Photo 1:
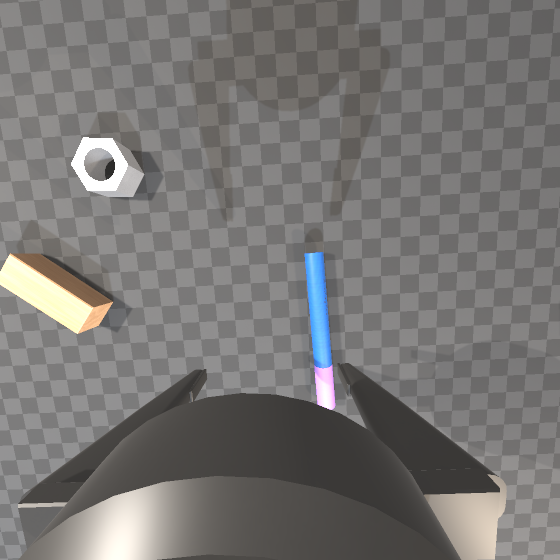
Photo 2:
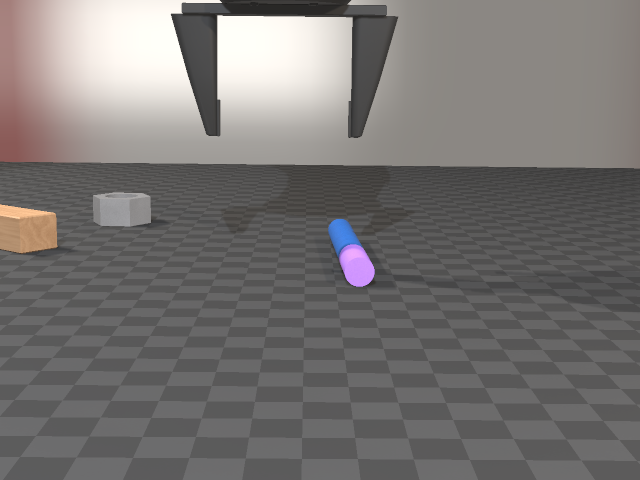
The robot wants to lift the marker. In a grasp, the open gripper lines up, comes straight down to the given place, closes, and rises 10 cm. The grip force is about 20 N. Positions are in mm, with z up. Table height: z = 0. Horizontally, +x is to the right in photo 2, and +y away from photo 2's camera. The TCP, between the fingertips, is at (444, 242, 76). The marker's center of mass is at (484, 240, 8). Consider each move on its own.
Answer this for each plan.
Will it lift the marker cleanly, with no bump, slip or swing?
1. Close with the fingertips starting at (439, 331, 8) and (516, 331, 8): No.
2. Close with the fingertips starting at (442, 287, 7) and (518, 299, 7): Yes.
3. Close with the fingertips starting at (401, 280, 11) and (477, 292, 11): No.
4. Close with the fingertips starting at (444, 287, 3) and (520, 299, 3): Yes.
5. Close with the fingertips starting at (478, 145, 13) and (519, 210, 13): No.
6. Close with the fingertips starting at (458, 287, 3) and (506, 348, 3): No.
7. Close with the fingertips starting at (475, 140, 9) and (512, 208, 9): No.
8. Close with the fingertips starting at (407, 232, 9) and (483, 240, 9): No.
